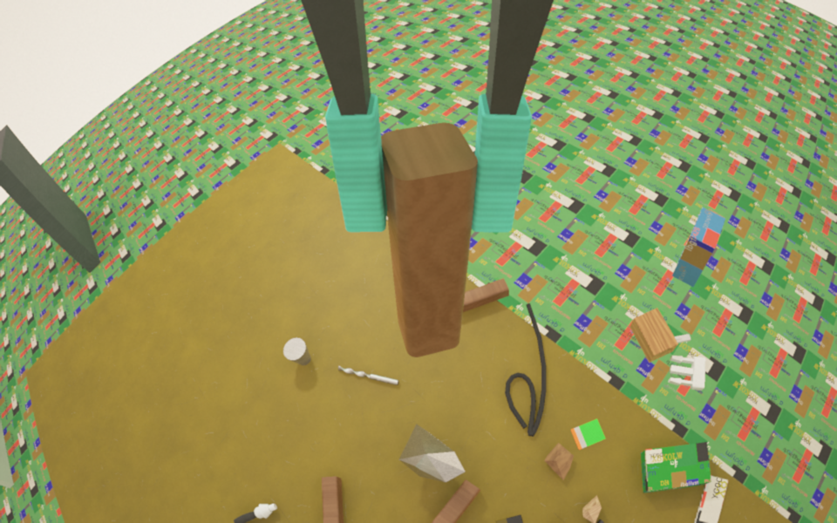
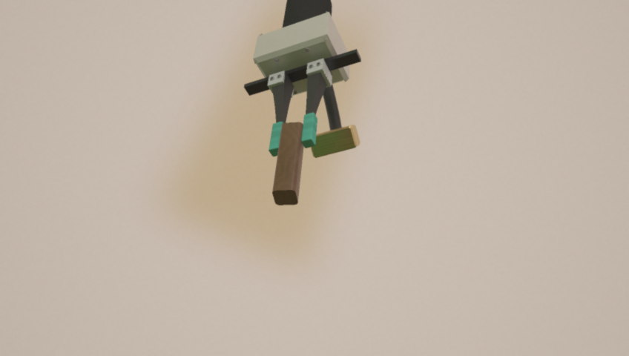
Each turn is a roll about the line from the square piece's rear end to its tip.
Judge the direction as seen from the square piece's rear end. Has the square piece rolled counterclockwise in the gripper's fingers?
Yes

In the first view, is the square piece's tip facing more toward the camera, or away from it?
Away

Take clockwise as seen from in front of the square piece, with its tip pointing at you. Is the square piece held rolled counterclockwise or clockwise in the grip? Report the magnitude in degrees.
Clockwise, 16°

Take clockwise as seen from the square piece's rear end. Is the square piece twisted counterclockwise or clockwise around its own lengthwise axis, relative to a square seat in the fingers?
Counterclockwise
